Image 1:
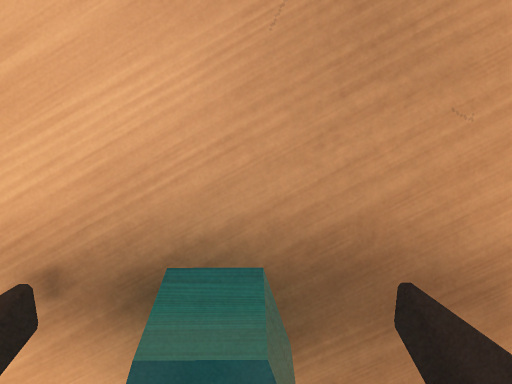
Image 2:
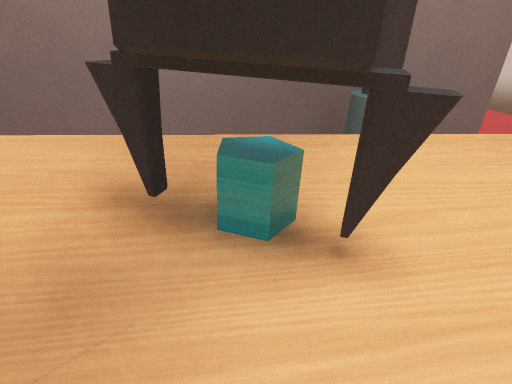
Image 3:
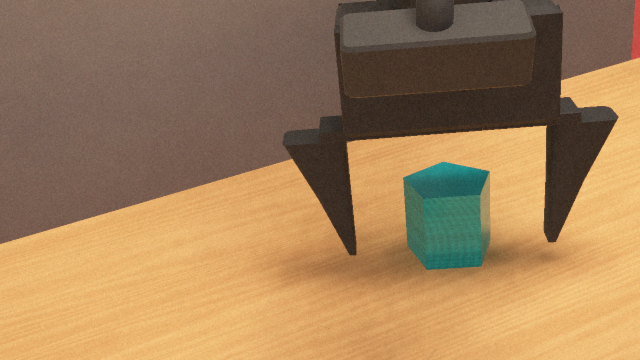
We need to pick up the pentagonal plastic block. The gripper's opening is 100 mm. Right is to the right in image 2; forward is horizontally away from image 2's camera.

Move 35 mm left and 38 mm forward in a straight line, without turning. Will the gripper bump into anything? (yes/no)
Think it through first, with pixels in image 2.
Path of the gripper's tip: [244, 210] to [190, 178]
Height above the table: 12 mm to 12 mm
After 31 mm, a finger hits the pentagonal plastic block at [296, 199].
Answer: yes
